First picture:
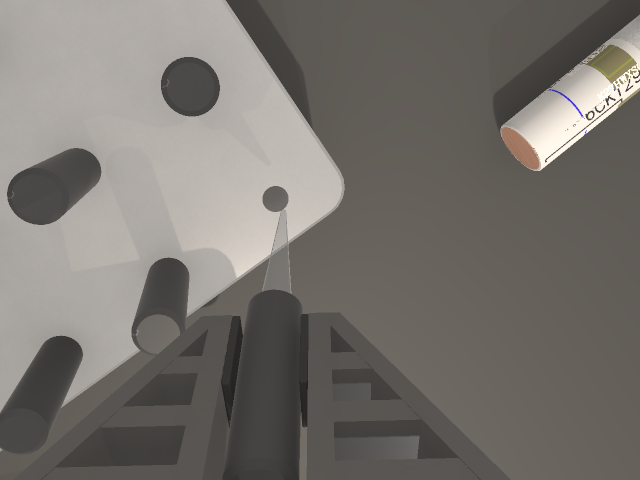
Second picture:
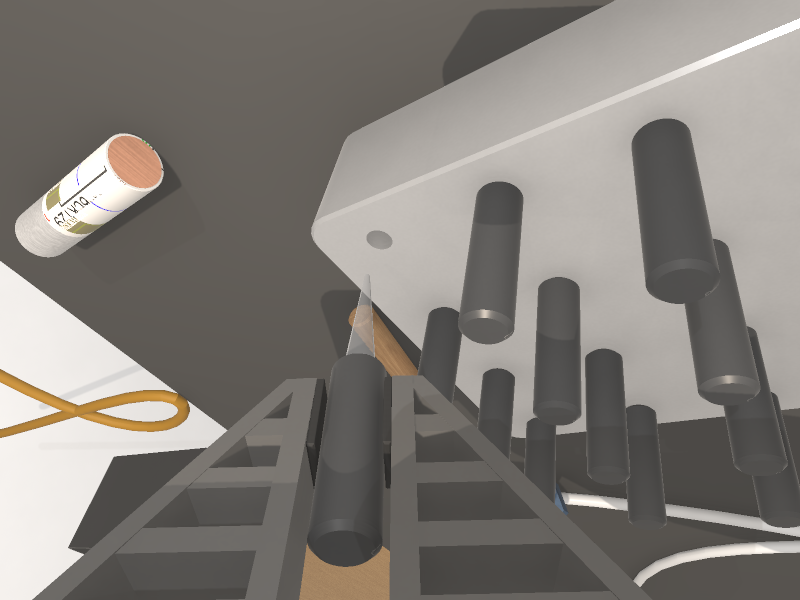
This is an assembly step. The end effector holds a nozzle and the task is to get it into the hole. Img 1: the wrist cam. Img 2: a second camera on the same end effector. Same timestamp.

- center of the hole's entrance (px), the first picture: [275, 199]
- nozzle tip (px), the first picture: [283, 211]
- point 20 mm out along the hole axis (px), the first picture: [286, 216]
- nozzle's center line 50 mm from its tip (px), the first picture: [269, 374]
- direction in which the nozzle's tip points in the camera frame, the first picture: [0.00, -0.56, 0.83]
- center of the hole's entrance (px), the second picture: [379, 240]
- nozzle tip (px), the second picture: [367, 276]
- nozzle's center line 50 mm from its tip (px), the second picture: [353, 436]
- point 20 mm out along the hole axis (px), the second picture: [361, 303]
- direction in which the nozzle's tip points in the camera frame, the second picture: [0.00, -0.56, 0.83]
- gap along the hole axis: 12.4 mm
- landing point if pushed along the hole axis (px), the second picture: [377, 238]
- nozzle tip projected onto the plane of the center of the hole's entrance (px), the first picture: [277, 201]
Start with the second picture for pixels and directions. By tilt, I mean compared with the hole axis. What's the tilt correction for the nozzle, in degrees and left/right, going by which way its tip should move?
6° right
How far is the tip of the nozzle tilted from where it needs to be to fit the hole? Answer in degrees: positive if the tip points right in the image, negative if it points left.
-6°
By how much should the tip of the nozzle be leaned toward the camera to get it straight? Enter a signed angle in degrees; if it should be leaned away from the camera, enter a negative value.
21°
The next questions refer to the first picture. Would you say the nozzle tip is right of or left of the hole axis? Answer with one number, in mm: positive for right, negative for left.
0.4
